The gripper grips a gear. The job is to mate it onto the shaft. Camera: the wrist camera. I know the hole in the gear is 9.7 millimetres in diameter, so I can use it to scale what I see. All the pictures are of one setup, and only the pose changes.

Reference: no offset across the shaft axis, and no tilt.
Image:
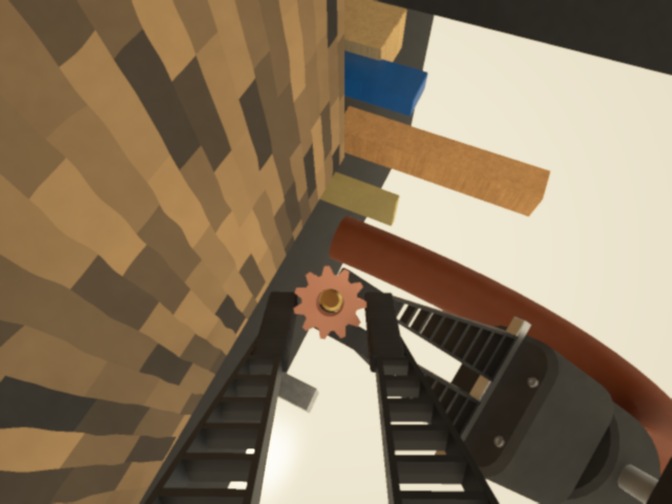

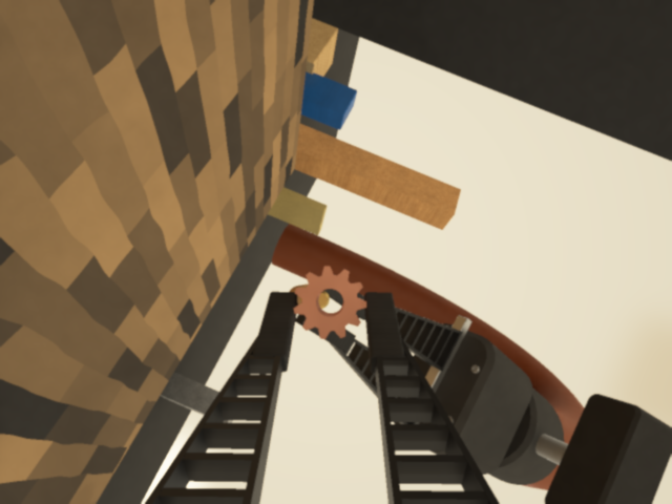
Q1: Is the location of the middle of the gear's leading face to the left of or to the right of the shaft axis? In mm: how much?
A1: 0 mm
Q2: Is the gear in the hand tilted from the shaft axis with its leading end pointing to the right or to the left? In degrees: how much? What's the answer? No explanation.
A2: Right, 11.6°
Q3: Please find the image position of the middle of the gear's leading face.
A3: [331, 300]
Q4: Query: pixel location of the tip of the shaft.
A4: [320, 299]

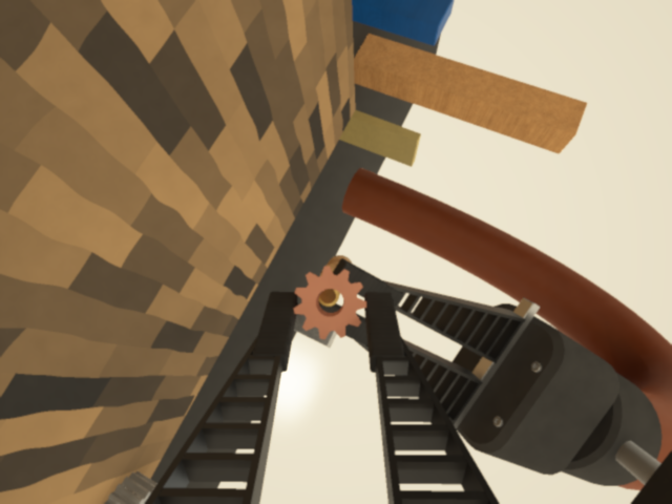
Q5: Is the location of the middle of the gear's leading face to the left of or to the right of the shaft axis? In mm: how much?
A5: Right, 2 mm
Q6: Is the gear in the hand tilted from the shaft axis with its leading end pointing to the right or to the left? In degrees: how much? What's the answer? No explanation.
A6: Left, 2.9°
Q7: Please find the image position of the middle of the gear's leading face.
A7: [331, 300]
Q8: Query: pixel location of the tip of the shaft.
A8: [328, 295]

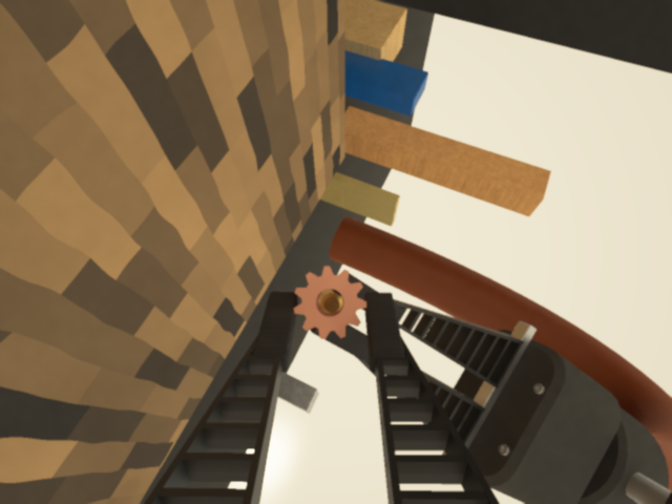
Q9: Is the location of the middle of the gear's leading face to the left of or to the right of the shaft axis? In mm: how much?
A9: 0 mm
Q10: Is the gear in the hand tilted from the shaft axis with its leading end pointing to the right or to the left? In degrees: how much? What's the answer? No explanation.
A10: 0.0°
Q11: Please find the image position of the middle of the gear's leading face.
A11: [331, 300]
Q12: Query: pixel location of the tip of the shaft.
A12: [331, 304]

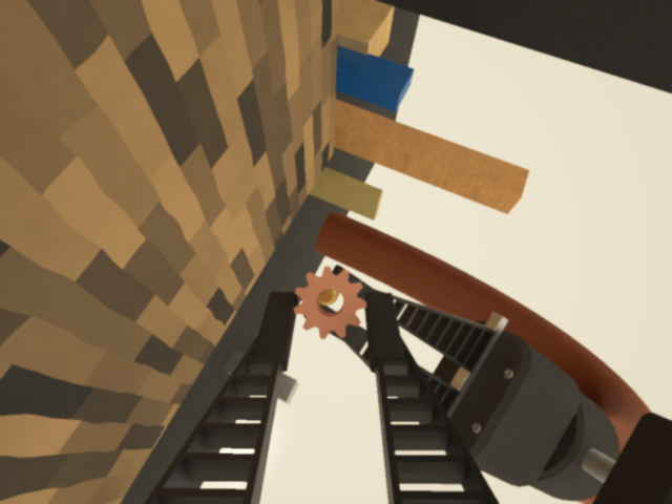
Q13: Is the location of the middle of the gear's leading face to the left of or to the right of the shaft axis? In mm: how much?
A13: Right, 2 mm
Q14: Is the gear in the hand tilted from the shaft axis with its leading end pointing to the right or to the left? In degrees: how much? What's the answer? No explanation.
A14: Right, 2.8°
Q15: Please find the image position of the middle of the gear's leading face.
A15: [331, 300]
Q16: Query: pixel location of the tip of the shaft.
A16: [326, 295]

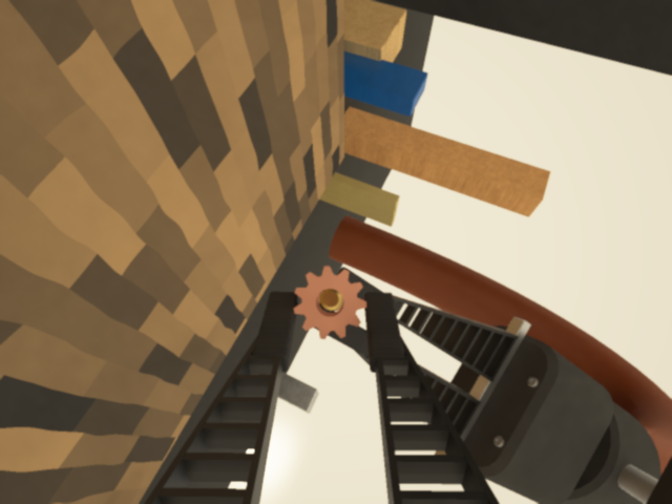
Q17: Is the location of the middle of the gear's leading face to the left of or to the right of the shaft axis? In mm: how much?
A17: 0 mm
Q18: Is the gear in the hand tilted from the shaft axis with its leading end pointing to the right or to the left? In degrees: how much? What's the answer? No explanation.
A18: 0.0°
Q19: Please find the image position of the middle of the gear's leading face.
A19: [331, 300]
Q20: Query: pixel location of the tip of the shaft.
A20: [330, 299]

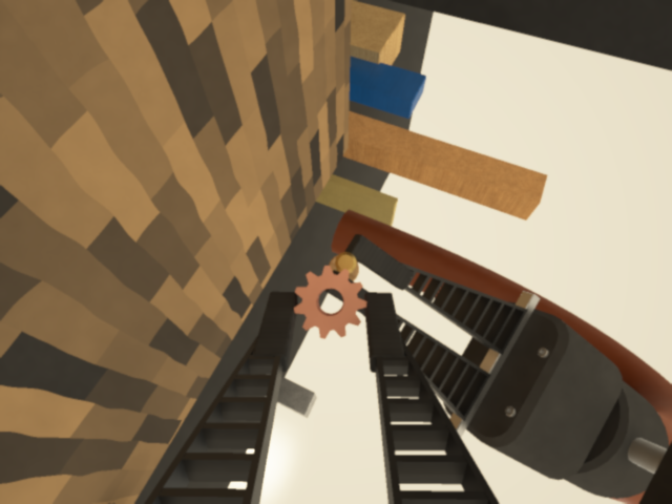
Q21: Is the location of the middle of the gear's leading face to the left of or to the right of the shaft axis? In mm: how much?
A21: Left, 6 mm
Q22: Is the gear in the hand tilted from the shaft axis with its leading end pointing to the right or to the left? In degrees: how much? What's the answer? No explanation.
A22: 0.0°
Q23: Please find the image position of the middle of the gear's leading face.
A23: [330, 300]
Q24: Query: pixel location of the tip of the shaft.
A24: [345, 262]

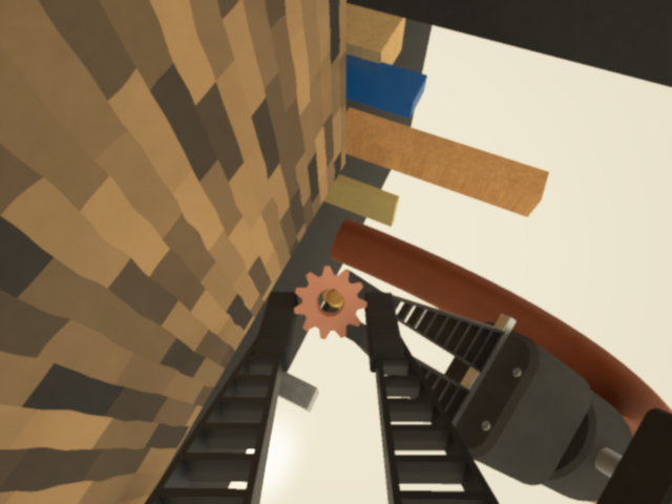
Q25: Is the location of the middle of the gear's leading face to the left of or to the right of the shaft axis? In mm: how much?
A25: Left, 2 mm
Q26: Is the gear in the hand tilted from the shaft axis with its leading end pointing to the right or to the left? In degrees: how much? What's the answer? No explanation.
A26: Left, 0.9°
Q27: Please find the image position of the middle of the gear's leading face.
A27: [330, 300]
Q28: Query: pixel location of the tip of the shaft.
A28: [335, 297]
